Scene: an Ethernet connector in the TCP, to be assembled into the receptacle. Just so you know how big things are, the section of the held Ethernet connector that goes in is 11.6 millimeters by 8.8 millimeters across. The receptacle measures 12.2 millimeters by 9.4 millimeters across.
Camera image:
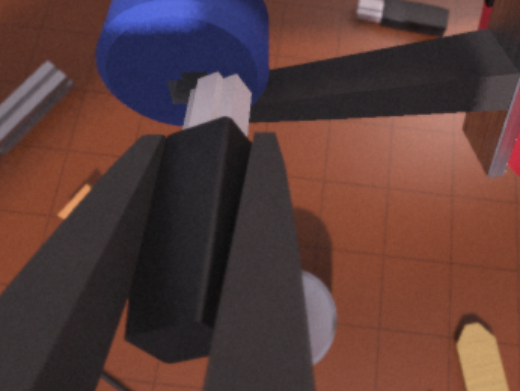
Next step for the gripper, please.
Swing the Ethernet connector's tail end 3° to the right, pivoting on its leading end. Twist it 23° clockwise, as seen from its tail end. Shift the Ethernet connector 5 mm to the left and 1 mm further from the camera. Then guide it straight in.

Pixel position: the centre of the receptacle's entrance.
[197, 91]

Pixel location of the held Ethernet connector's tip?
[221, 90]

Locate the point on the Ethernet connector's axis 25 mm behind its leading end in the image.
[207, 183]

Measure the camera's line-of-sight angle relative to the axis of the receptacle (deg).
45°

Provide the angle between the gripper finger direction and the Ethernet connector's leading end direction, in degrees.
18°

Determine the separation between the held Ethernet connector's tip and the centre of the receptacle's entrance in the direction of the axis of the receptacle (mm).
0 mm

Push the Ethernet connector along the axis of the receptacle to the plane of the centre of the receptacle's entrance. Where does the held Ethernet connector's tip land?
[221, 89]
